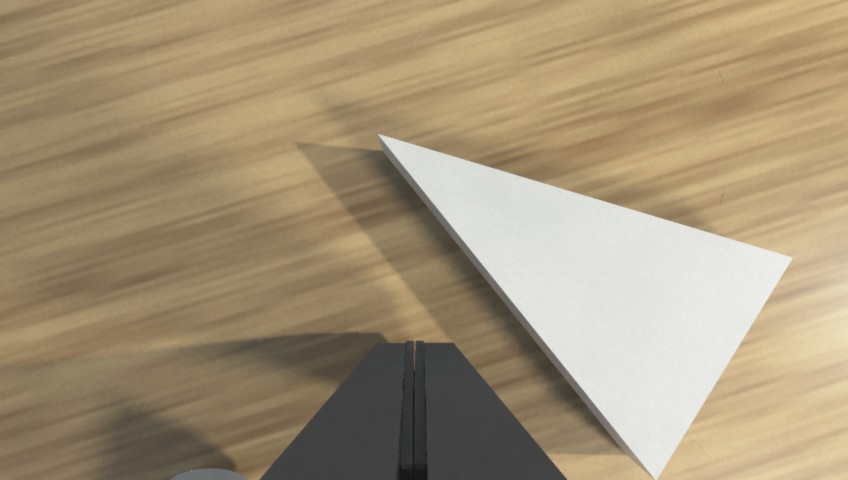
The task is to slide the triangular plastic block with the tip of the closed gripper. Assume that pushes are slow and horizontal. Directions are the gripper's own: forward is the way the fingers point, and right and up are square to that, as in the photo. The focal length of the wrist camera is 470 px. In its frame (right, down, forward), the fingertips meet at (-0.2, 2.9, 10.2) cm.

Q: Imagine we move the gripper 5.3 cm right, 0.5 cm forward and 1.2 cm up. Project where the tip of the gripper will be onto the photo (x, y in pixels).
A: (654, 312)

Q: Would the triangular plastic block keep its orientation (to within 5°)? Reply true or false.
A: false

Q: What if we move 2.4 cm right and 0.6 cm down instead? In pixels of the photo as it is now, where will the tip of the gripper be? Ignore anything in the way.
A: (525, 398)
